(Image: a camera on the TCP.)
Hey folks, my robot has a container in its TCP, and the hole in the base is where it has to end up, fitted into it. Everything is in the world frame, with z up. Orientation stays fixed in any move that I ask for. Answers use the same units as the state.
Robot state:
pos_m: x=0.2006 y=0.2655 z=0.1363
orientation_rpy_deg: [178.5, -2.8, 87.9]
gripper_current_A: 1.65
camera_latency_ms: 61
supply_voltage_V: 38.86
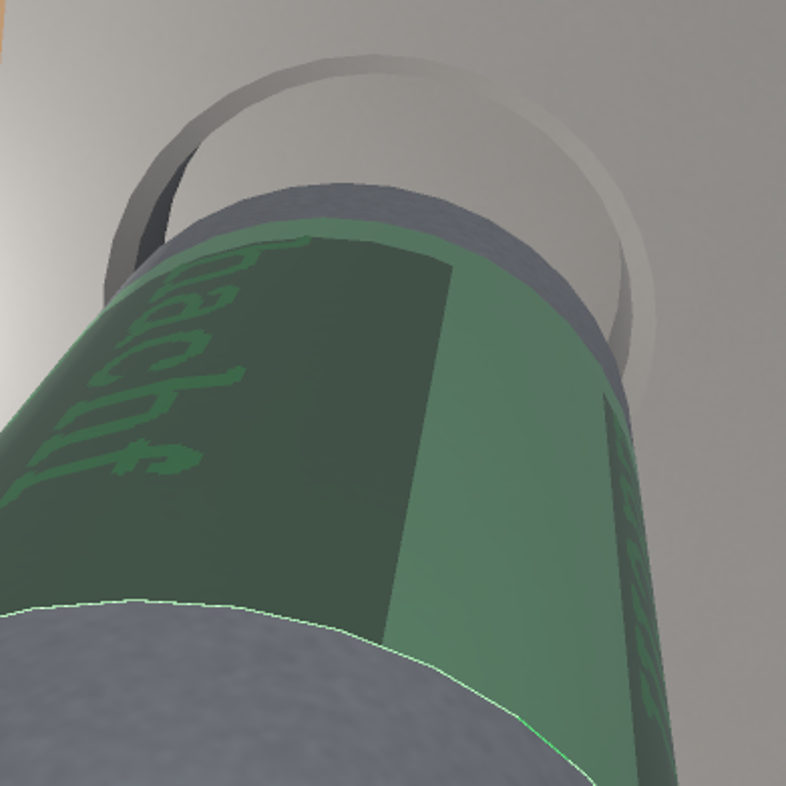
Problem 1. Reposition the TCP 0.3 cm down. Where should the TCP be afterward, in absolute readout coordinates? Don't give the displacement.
x=0.2006 y=0.2655 z=0.1333
